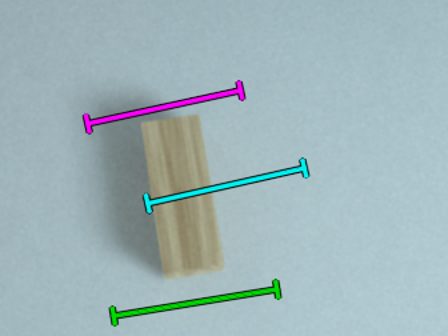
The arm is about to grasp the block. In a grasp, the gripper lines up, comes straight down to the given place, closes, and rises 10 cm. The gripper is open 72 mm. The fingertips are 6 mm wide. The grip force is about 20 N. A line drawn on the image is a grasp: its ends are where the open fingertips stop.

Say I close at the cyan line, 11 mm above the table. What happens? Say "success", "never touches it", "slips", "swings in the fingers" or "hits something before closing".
success
